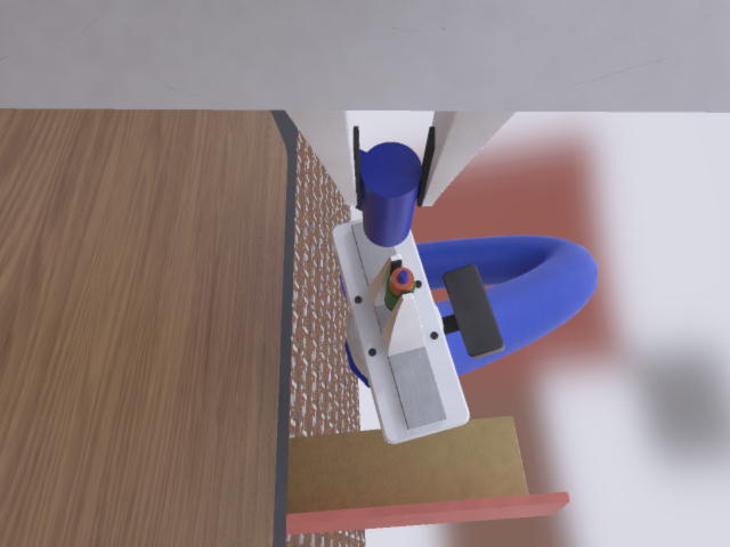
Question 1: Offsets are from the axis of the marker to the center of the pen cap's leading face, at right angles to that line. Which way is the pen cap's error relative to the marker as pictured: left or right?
Left
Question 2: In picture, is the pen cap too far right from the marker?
No
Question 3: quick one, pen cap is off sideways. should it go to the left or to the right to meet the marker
to the right
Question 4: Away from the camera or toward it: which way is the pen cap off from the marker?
toward
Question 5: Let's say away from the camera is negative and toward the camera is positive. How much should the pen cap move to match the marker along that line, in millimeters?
-2 mm
